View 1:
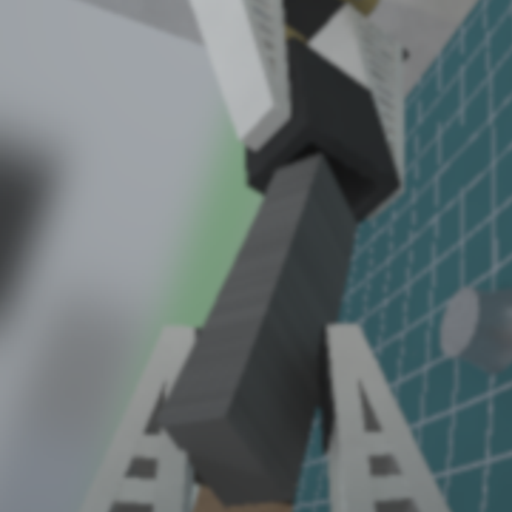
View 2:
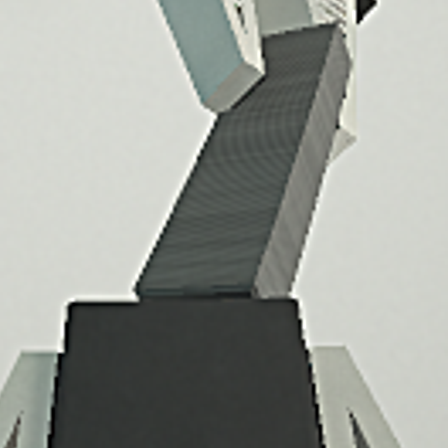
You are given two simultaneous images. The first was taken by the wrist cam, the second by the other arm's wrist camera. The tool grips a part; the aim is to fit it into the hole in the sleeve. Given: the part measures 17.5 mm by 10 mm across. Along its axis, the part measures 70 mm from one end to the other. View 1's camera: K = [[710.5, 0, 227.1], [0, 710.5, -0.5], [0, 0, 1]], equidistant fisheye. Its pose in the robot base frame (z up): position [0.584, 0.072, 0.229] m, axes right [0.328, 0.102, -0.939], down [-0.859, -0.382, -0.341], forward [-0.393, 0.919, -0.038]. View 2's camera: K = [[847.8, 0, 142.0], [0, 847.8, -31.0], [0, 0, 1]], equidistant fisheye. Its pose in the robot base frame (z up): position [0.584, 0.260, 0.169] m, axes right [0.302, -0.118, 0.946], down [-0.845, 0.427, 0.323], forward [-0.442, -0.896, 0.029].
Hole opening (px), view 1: (325, 186)
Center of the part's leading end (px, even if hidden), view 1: (318, 196)
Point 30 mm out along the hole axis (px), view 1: (344, 293)
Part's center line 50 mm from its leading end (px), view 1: (262, 362)
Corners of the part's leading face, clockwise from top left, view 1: (281, 170), (320, 155), (354, 222), (315, 235)
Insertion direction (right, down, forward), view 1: [0.00, -0.42, 0.91]
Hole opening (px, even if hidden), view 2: (182, 348)
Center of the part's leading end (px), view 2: (203, 316)
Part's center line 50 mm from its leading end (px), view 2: (283, 106)
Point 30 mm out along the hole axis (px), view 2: (178, 192)
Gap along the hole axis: 5.3 mm
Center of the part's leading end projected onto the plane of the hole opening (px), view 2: (204, 348)
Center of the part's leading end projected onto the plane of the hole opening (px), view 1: (315, 180)

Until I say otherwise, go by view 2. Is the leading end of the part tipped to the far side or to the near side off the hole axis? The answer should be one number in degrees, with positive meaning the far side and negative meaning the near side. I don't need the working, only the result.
-2

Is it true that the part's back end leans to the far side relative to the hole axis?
Yes

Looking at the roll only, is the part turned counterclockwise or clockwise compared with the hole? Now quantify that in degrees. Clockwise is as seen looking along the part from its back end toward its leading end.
Clockwise, 22°

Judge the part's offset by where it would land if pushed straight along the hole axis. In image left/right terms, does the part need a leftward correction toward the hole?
Yes

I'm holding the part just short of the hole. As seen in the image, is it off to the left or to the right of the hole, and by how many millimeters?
To the right, 2.8 mm

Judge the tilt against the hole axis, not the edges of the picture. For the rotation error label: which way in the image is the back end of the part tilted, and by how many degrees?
Right, 19°

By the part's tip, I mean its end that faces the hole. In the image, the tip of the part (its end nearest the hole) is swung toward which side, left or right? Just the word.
left

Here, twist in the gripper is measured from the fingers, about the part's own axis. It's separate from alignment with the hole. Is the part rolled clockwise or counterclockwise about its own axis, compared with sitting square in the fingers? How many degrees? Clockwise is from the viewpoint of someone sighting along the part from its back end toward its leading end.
Counterclockwise, 27°

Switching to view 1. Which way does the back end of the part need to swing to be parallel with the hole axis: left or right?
Right

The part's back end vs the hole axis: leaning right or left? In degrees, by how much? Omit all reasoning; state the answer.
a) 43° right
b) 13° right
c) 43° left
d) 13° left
d
